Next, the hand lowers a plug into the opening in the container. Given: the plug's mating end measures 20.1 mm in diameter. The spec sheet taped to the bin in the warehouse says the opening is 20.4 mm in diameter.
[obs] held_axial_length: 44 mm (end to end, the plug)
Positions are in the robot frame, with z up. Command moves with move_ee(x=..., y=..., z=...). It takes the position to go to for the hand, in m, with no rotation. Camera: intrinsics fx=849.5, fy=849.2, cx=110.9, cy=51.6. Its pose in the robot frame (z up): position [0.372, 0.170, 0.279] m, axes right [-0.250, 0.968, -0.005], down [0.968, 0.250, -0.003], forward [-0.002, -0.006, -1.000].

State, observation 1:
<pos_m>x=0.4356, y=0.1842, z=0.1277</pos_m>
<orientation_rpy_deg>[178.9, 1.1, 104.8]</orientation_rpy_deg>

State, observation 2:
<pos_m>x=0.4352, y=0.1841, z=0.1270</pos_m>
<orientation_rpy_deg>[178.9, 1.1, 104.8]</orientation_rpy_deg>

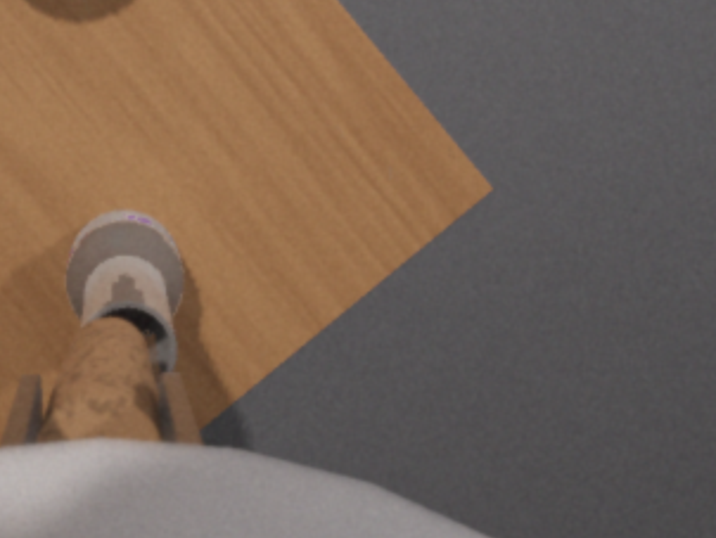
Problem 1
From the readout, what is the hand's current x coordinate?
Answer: 0.4352
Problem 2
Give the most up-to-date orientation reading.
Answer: [178.9, 1.1, 104.8]
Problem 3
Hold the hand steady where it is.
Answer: move_ee(x=0.4352, y=0.1841, z=0.1270)
